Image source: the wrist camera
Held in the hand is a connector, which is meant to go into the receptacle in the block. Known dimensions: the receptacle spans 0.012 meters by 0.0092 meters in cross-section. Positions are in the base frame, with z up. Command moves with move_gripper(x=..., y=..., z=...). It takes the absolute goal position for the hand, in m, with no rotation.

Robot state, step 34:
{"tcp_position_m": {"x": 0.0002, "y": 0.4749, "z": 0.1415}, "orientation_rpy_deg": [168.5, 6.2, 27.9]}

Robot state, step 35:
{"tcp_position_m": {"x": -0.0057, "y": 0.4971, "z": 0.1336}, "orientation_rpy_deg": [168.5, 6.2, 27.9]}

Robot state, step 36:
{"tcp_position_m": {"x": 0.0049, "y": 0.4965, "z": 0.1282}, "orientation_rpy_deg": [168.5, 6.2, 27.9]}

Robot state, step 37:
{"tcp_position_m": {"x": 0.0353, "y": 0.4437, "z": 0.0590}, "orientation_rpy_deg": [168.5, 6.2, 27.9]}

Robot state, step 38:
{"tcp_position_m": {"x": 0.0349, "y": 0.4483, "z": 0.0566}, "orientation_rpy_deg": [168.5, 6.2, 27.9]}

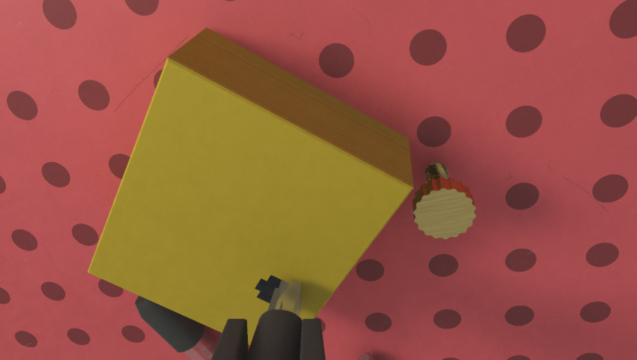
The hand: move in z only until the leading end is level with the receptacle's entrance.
move_gripper(x=0.0349, y=0.4483, z=0.0543)

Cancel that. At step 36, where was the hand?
{"x": 0.0049, "y": 0.4965, "z": 0.1282}
